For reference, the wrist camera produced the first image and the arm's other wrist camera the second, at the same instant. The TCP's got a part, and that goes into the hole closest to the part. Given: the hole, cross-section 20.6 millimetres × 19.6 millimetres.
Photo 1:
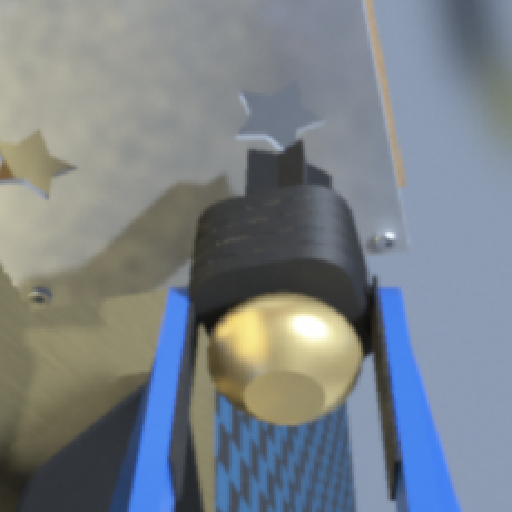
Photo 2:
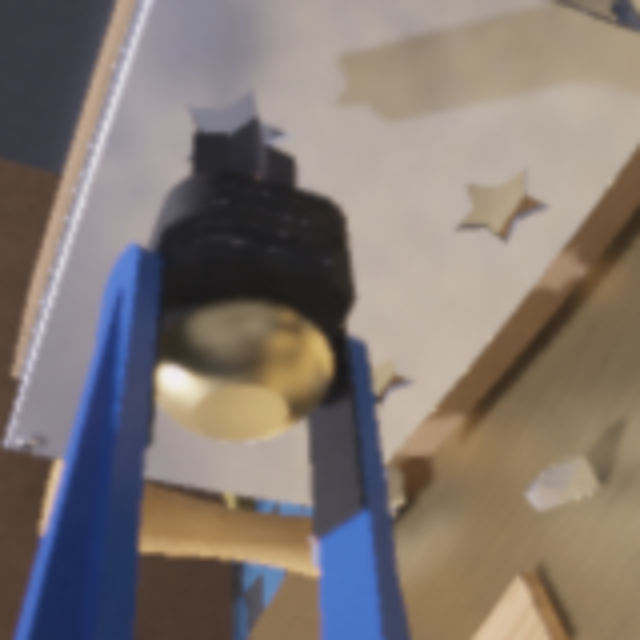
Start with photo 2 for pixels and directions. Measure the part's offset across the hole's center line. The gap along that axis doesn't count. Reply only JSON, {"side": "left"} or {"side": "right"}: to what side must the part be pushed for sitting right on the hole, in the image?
{"side": "left"}

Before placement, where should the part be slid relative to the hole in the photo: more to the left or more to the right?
It should be slid more to the left.

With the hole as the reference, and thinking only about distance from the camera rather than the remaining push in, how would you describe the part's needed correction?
Further from the camera

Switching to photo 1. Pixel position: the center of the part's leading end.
x=284, y=171

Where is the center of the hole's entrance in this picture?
x=277, y=118

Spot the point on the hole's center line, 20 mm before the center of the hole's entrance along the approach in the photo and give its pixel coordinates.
x=276, y=179

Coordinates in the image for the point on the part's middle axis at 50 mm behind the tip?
x=284, y=385

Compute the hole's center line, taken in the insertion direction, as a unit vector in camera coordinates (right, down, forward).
[0.00, -0.57, 0.82]

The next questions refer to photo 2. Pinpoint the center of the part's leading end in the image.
x=239, y=155

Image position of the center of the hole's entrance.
x=232, y=135

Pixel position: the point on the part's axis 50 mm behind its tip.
x=239, y=401

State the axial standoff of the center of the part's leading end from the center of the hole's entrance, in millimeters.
11.7 mm

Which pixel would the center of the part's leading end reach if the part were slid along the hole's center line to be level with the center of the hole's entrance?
x=239, y=113

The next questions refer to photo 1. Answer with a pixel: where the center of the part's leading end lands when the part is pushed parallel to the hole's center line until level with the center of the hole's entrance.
x=284, y=136

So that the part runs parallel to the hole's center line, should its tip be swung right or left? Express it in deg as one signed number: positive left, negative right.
0
